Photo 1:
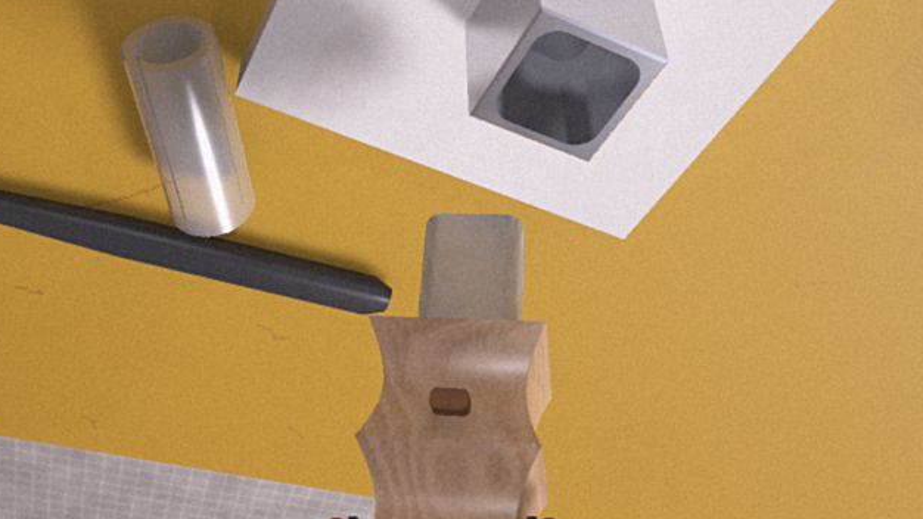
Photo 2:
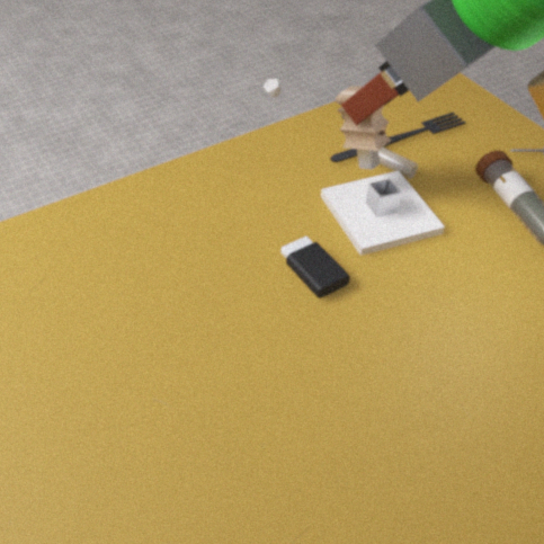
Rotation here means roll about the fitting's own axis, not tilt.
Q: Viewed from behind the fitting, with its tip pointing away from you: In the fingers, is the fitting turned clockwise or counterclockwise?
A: counterclockwise
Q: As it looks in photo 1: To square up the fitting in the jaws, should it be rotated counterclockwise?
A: no
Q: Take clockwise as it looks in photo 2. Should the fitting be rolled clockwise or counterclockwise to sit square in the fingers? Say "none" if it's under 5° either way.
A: clockwise
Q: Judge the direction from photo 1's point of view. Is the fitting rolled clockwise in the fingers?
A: no
